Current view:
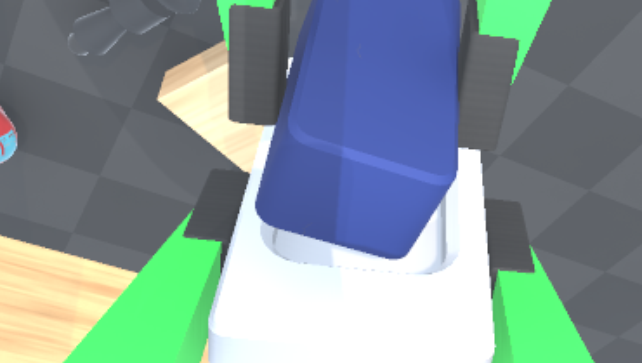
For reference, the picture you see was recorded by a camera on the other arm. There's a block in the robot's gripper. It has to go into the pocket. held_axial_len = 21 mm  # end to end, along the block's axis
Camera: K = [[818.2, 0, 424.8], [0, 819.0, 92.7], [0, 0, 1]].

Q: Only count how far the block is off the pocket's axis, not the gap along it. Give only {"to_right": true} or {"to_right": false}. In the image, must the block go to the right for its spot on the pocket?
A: {"to_right": true}

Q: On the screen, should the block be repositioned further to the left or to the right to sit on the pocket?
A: It should be repositioned further to the right.

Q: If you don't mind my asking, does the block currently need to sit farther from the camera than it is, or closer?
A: farther

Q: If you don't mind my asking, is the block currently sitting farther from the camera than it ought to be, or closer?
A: closer

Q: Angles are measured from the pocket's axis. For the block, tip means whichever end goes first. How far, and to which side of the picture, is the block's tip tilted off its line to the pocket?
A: 14° to the left

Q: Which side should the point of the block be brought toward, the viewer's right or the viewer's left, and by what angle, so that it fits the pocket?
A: The viewer's right, 14°

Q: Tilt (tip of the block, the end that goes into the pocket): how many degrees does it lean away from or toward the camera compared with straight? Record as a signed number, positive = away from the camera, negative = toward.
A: 8°
